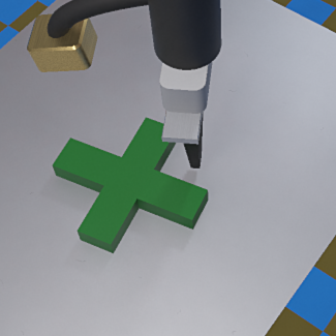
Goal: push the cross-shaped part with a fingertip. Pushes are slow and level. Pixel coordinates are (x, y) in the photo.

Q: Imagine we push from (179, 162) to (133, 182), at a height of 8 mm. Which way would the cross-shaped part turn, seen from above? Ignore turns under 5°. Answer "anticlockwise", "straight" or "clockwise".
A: straight
